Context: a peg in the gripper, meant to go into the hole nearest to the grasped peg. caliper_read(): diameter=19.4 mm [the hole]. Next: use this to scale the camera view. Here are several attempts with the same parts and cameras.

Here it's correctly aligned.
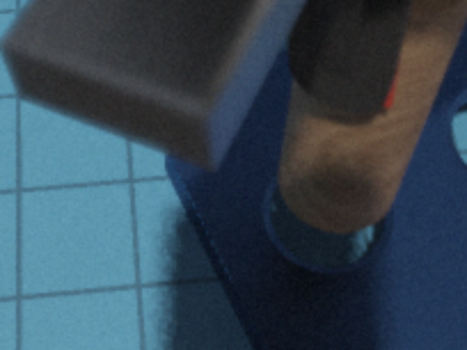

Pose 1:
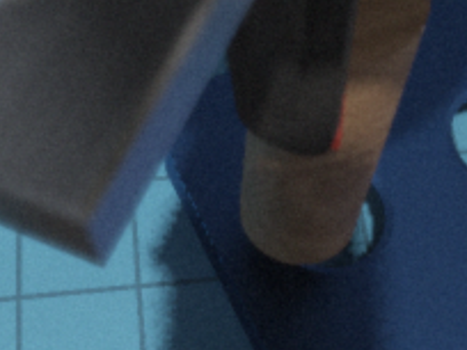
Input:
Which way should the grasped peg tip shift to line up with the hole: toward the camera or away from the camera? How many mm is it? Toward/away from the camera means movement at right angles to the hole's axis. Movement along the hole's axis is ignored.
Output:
away, 5.2 mm

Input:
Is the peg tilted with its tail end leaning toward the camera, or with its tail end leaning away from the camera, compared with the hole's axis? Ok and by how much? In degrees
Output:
0°

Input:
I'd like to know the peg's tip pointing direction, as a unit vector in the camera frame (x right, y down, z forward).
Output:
[-0.03, 0.52, 0.85]
